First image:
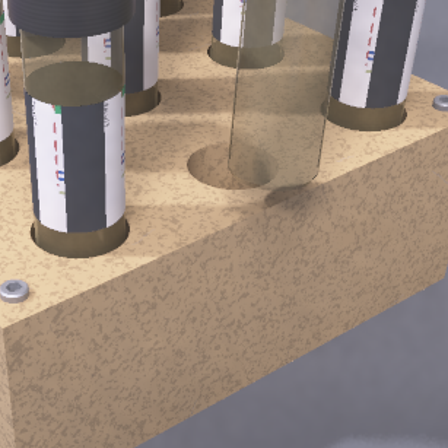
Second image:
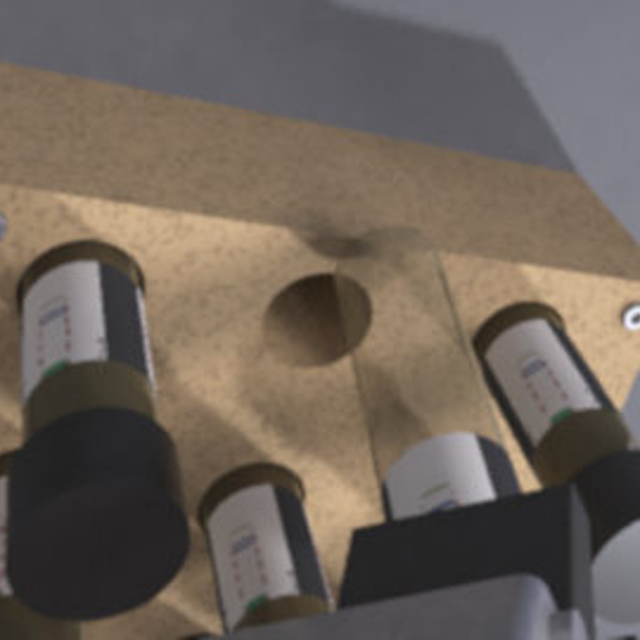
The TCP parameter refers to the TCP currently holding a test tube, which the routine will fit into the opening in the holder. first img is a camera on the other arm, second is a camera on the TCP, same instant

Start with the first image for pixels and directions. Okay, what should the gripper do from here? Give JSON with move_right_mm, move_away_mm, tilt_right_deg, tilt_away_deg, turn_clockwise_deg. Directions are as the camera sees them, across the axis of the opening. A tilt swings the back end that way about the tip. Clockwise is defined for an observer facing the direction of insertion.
{"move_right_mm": -6.4, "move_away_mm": 12.2, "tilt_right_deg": -1, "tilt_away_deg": -6, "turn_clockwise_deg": 0}

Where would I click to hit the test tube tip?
(272, 173)

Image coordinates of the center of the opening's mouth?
(232, 165)

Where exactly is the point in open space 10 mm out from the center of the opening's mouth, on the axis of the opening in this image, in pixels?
(237, 110)

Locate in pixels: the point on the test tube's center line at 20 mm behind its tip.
(288, 43)

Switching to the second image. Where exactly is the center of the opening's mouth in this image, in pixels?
(318, 321)

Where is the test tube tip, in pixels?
(386, 267)

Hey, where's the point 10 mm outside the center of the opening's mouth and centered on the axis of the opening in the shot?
(333, 364)

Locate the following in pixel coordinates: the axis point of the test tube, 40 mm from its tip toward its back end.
(448, 485)

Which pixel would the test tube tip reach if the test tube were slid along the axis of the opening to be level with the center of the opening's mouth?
(375, 243)

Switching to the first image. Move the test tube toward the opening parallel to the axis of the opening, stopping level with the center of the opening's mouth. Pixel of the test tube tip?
(268, 207)
